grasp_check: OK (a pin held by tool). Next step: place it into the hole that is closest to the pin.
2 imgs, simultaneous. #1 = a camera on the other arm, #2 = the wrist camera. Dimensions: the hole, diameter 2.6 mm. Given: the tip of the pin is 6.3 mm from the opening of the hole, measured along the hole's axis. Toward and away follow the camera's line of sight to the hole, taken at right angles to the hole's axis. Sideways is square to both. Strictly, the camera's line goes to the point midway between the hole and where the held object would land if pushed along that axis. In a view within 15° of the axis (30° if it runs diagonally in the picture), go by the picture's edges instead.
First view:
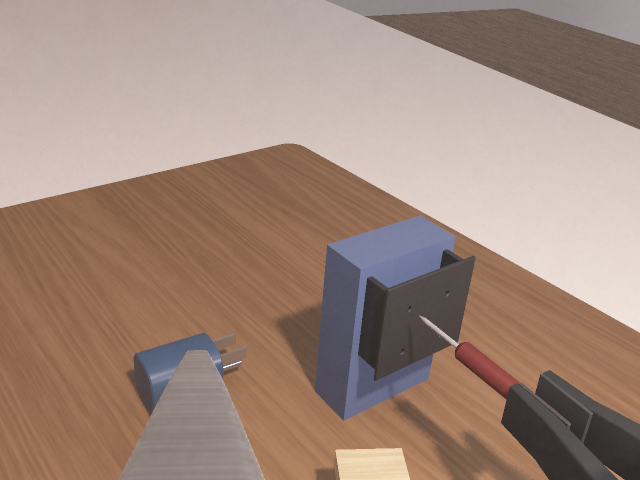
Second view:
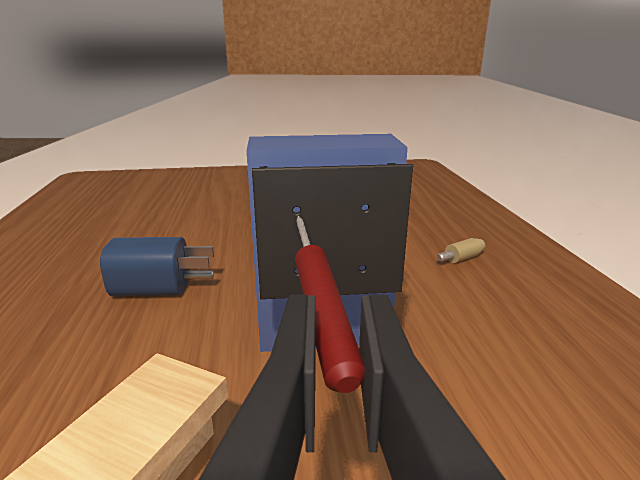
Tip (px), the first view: x=419, y=315
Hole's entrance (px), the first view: x=408, y=309
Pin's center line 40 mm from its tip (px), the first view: x=489, y=371
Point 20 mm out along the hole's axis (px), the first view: x=440, y=332
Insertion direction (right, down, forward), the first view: [-0.58, -0.43, 0.69]
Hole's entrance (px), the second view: x=296, y=210
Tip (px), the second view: x=298, y=216
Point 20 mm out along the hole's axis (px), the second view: x=300, y=234
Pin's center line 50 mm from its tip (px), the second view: x=327, y=313
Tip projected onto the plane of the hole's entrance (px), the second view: x=297, y=209
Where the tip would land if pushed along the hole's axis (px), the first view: x=409, y=308

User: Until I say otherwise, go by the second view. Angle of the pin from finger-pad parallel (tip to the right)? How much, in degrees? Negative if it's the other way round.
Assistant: -10

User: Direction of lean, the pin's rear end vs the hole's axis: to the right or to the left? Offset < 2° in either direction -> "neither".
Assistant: Right

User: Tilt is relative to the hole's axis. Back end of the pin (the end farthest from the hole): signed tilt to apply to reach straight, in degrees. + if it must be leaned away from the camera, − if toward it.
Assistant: -7°

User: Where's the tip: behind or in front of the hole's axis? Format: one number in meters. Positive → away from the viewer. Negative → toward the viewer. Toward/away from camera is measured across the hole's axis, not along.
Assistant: -0.0004
